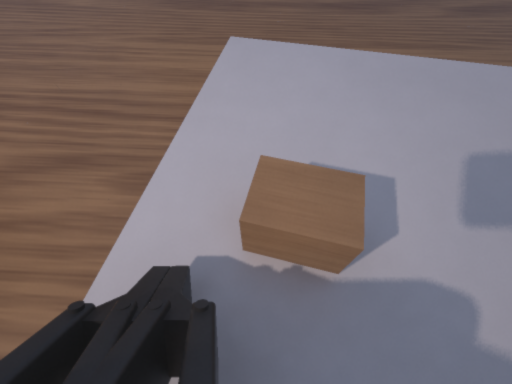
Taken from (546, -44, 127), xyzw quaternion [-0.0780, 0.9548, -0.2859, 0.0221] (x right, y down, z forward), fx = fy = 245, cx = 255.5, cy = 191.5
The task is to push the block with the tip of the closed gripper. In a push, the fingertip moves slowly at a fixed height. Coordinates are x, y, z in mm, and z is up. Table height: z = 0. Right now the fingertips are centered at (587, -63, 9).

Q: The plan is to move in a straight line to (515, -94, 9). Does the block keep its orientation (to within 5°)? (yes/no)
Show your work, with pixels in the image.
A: The push goes from (172, 288) to (332, 247).
In the image, it goes mostly right.
The center of mass is at (299, 215). Projected to the push's height, it's at (297, 222).
The push's line passes below the center of mass.
Pushing right, below the center of mass, turns it counterclockwise.
Answer: no

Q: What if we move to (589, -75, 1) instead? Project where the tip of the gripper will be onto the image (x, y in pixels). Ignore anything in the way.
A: (182, 266)
